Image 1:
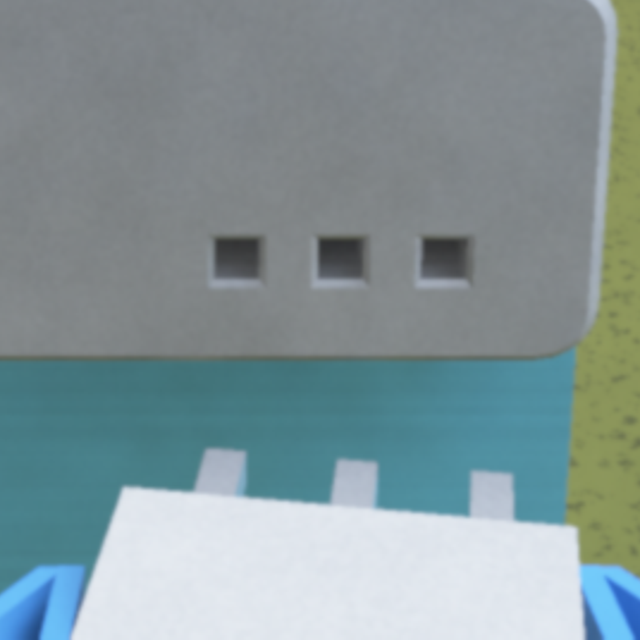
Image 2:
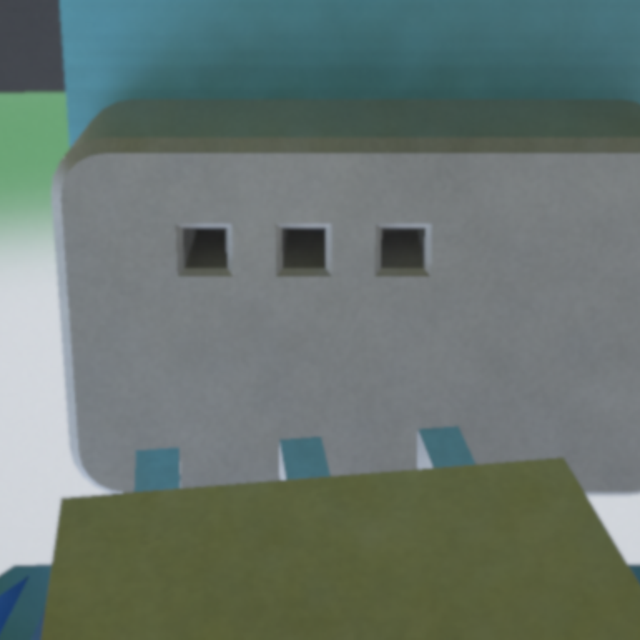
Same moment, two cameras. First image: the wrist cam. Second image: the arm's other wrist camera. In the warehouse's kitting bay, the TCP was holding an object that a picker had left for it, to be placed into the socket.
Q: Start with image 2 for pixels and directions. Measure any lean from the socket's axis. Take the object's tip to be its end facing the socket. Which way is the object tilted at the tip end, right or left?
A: Left
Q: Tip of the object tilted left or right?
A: Left
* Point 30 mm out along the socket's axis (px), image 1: [357, 408]
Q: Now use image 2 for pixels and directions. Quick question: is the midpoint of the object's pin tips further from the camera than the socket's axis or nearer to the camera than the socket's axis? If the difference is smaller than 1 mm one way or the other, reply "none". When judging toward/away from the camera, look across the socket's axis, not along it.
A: Further
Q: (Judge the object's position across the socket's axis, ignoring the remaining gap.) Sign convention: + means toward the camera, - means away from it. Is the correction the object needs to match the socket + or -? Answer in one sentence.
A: The correction is +.
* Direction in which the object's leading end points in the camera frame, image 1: [0.14, -0.28, 0.95]
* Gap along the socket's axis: 43.7 mm
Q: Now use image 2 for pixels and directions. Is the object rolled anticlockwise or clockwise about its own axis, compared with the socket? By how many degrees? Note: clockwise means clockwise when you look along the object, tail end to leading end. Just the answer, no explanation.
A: 0.0°
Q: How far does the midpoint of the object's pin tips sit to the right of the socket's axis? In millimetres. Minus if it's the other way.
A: 1.1
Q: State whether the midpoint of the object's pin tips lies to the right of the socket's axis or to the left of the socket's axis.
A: Right
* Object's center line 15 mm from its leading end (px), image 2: [322, 566]
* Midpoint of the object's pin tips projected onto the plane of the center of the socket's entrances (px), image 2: [312, 262]
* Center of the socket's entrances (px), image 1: [340, 262]
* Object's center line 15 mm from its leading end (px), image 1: [342, 586]
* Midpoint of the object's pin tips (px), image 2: [300, 456]
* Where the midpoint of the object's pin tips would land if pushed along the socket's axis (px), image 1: [332, 250]
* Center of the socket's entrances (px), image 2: [303, 250]
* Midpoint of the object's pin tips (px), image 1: [357, 478]
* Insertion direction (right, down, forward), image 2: [0.00, -0.28, 0.96]
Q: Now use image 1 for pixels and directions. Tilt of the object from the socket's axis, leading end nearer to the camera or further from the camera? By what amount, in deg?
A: 1.2° further
